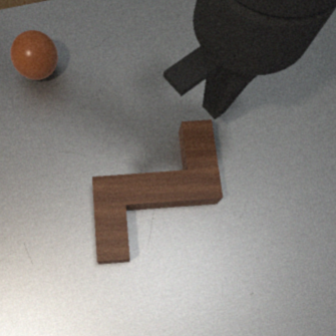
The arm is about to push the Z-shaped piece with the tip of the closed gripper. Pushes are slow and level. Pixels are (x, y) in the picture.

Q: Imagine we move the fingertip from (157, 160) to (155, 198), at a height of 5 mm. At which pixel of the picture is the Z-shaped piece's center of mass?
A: (156, 190)

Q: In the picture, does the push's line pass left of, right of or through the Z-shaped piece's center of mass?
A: Through it

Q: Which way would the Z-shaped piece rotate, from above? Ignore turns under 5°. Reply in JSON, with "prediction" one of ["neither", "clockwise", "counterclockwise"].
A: {"prediction": "neither"}
